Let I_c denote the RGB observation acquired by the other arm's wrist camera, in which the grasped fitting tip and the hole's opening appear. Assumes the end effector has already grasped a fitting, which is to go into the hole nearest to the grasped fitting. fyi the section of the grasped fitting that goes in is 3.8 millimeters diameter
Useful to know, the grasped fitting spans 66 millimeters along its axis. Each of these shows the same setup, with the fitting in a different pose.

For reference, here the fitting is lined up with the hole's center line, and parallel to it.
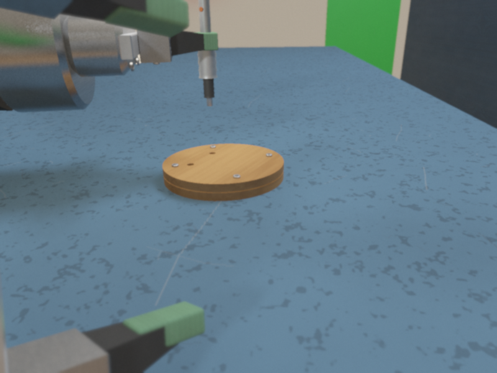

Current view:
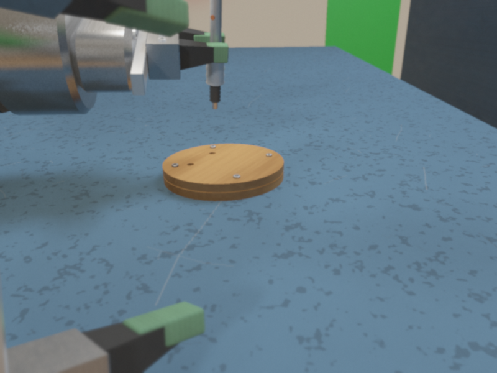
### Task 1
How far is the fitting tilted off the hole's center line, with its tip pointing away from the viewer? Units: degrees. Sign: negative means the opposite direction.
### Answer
16
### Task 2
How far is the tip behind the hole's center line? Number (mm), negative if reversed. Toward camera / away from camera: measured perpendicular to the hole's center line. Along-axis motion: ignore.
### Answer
0.1
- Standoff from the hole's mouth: 30.5 mm

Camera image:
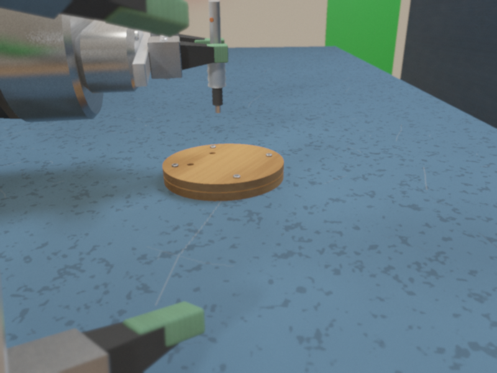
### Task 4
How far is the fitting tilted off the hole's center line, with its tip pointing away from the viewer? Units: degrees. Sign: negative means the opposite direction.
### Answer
8
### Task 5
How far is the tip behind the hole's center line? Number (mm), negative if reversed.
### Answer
1.8
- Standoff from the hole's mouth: 27.3 mm

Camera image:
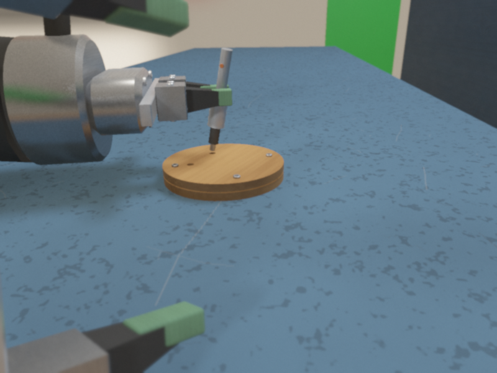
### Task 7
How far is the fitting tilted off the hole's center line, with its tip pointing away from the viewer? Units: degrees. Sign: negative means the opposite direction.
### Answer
7
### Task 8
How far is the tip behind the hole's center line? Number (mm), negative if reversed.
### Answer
-0.1
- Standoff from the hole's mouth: 2.2 mm

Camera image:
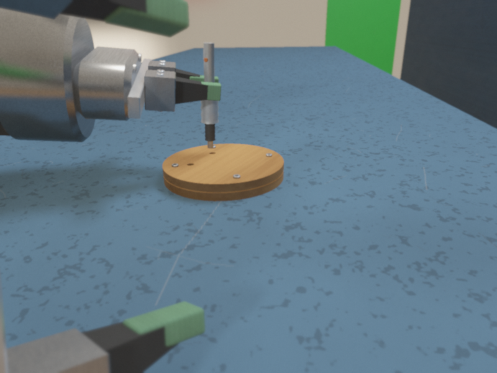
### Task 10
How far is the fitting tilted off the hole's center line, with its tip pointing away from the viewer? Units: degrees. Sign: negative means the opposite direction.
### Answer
1
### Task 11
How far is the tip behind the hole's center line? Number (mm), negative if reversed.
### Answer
-0.6
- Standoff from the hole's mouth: 4.1 mm

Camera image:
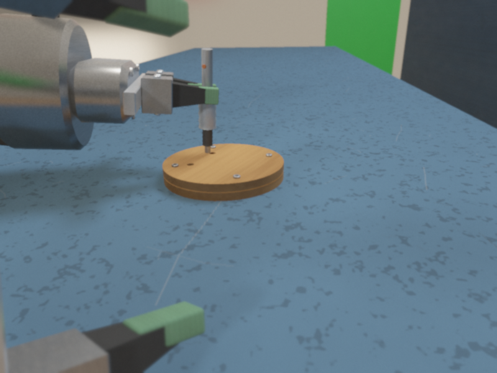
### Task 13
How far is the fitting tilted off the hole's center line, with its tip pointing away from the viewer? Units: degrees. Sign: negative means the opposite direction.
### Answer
6
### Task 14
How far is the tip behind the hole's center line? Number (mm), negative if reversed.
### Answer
-1.7
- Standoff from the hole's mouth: 1.4 mm

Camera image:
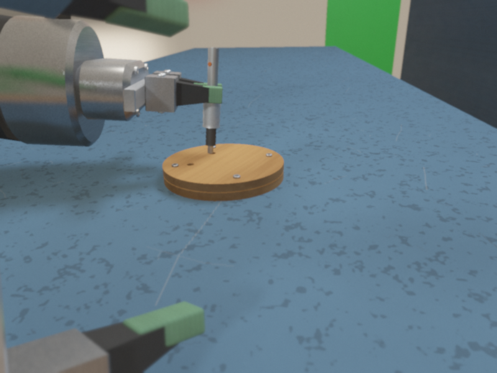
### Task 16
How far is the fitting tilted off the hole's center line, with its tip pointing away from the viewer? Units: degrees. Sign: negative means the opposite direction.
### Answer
-2
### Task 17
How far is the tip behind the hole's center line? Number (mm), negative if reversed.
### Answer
-3.9
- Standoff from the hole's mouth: 1.5 mm

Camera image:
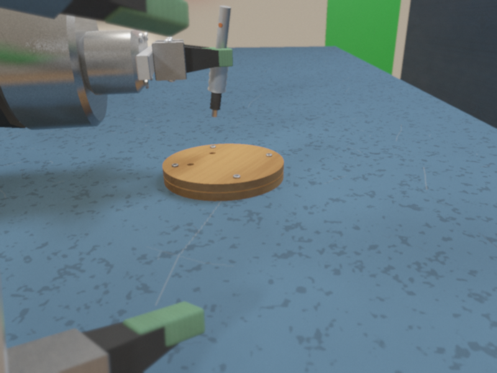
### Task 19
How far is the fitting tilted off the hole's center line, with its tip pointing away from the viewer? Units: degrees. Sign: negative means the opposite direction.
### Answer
11
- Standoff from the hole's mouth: 25.2 mm
